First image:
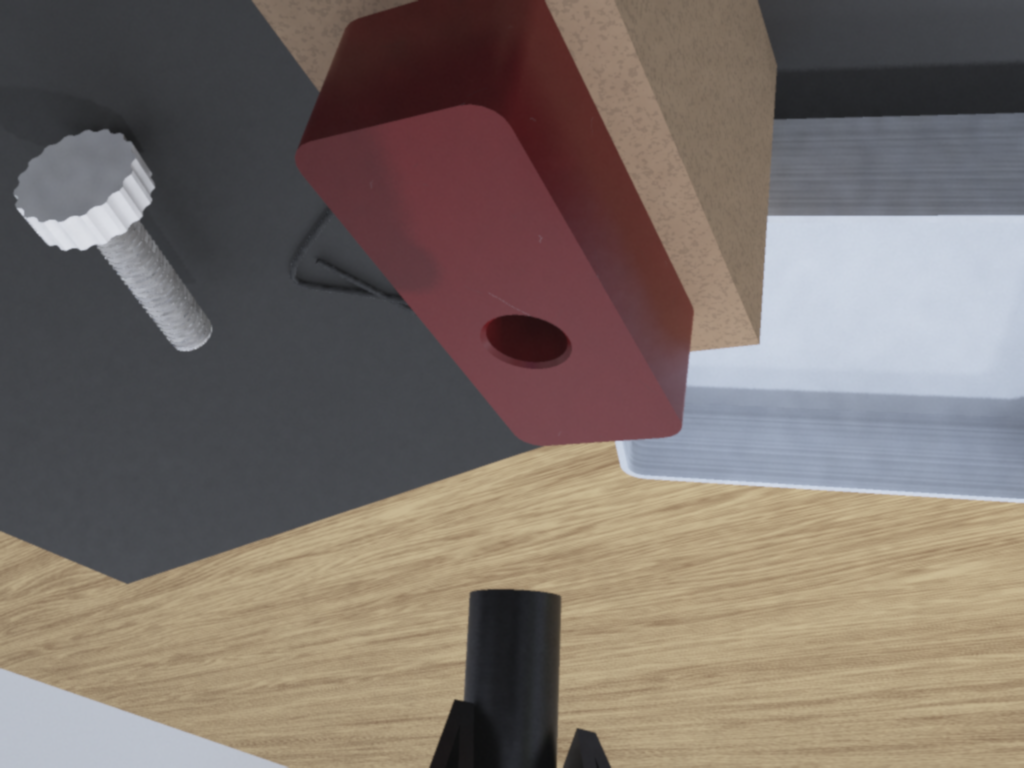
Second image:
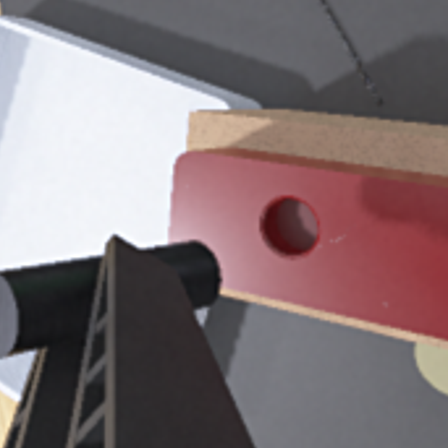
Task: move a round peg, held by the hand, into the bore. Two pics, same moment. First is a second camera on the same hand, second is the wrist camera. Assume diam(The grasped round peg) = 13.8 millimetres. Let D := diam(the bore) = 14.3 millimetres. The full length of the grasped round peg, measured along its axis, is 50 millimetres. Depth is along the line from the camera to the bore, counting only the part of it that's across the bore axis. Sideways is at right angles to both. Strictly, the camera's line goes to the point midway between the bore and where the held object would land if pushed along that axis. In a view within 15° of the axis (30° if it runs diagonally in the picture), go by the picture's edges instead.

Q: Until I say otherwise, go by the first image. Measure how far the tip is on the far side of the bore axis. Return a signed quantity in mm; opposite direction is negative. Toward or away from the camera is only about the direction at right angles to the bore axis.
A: 1
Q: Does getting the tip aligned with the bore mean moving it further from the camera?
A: No
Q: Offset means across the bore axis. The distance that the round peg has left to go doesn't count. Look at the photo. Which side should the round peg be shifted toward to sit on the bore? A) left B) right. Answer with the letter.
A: A
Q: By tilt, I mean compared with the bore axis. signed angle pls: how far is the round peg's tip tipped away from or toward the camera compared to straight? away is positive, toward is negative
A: -13.1°
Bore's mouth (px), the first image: [525, 342]
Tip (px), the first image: [515, 595]
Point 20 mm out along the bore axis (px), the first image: [504, 443]
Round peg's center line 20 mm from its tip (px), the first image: [509, 736]
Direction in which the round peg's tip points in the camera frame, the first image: [0.04, -0.95, 0.32]
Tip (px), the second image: [196, 274]
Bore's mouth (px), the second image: [289, 227]
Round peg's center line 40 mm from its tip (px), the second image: [42, 304]
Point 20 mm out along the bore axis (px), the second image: [259, 238]
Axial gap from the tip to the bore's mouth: 44 mm
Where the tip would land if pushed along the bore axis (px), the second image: [271, 242]
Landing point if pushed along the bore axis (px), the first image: [560, 353]
